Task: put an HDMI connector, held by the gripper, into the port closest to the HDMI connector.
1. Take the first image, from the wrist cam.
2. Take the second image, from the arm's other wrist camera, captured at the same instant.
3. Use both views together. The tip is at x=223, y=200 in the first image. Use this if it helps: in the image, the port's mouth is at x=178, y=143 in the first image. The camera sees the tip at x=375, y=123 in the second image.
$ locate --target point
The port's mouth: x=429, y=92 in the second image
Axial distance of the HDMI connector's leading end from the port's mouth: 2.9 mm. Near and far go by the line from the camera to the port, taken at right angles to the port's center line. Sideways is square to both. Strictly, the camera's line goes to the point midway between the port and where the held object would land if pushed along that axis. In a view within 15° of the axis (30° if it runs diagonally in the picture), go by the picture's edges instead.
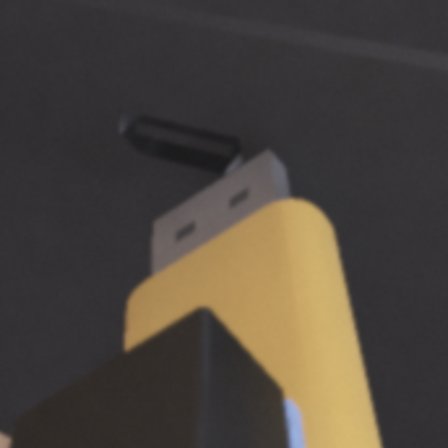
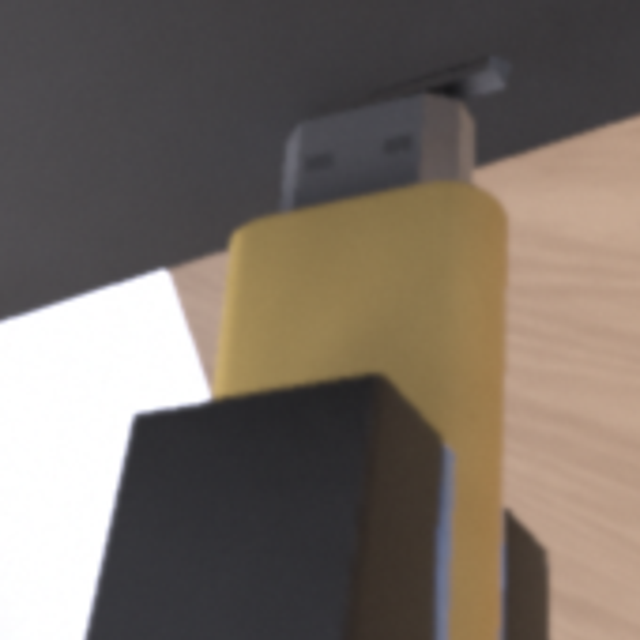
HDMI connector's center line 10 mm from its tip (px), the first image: x=229, y=277
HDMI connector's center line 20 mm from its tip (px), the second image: x=357, y=364
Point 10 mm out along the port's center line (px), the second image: x=487, y=196
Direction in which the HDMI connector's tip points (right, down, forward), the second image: [0.04, -0.91, 0.42]
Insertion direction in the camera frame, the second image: [-0.44, -0.86, 0.28]
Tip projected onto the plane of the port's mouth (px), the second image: x=358, y=92
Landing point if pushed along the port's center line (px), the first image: x=236, y=182

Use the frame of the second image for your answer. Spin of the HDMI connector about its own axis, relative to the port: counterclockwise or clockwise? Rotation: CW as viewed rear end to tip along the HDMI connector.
Counterclockwise

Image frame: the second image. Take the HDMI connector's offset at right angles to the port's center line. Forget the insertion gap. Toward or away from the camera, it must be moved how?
Away from the camera

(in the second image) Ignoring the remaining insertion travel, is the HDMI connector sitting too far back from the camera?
No.

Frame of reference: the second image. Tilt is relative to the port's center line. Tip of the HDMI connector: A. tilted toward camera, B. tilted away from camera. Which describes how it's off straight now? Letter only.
B

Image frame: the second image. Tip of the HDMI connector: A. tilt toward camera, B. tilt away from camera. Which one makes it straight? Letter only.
A

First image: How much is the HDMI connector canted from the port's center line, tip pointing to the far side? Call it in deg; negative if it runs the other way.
16

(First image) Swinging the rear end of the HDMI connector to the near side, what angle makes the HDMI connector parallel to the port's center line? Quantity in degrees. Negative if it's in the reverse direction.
-16
